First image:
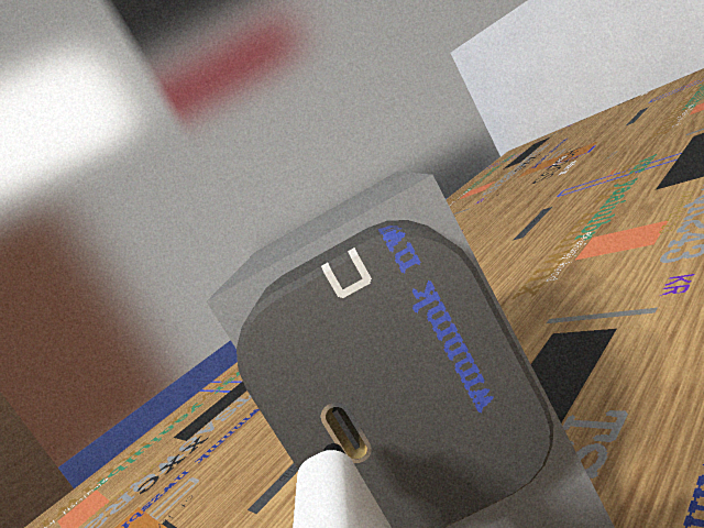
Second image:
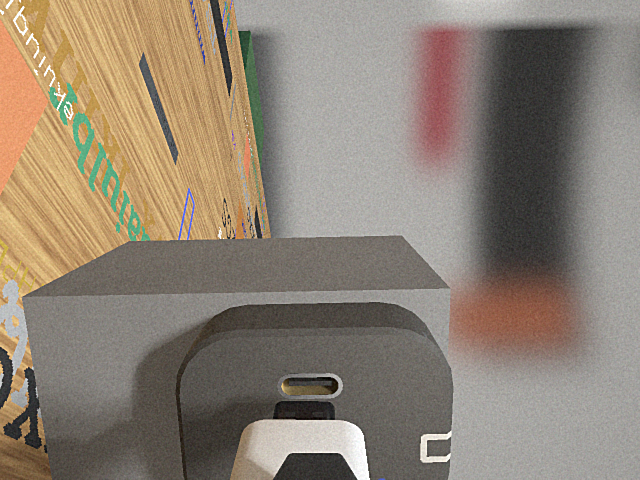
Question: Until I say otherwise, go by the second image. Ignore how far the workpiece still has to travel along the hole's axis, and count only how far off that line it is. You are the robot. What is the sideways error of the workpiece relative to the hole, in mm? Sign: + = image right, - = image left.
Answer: -1 mm
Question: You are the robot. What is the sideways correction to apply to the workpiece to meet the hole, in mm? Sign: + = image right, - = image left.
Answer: +1 mm
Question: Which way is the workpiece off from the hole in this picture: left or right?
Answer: left
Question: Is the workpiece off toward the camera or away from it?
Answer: toward
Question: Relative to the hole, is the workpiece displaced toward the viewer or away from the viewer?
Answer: Toward the viewer
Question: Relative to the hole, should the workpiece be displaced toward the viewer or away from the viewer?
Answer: Away from the viewer
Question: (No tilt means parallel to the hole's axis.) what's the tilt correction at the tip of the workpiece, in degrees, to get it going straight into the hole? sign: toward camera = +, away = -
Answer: -2°
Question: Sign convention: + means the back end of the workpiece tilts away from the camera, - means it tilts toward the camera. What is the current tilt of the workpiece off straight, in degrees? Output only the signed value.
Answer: +2
